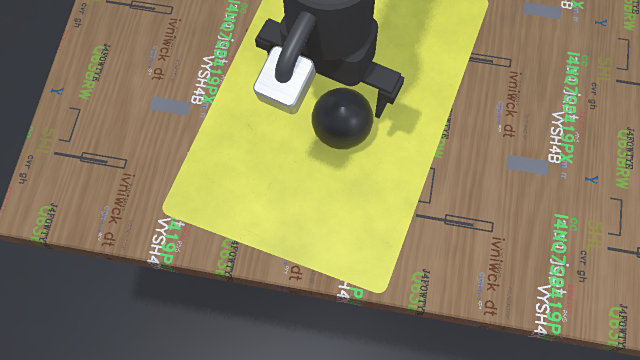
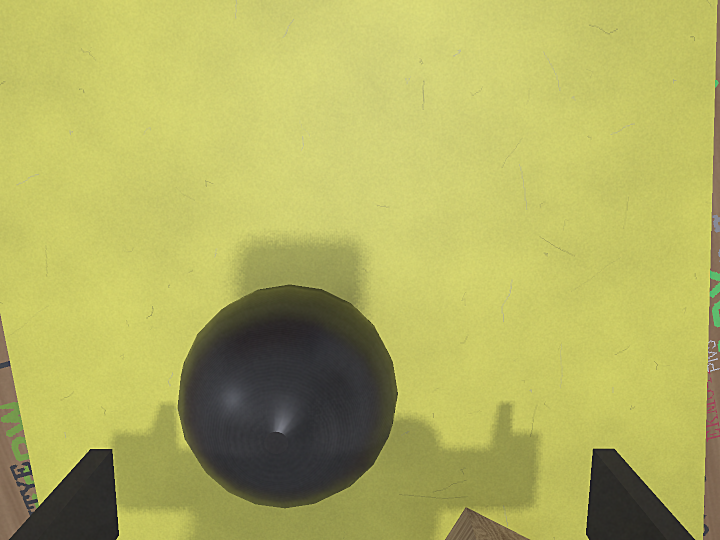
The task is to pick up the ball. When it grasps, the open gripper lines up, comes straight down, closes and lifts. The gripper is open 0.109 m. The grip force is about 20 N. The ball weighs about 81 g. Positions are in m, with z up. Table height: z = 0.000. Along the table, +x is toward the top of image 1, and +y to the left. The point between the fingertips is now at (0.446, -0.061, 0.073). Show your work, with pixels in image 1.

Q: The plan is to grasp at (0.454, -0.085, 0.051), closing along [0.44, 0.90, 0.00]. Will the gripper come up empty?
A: Open fingertips: (304, 69) and (402, 111)
Their height above the table: 0.051 m
Way in: clear.
The fingers overlap it by 0.009 m from their tips.
They meet a corner or a slope.
That's too steep for friction to hold.
Answer: Yes.
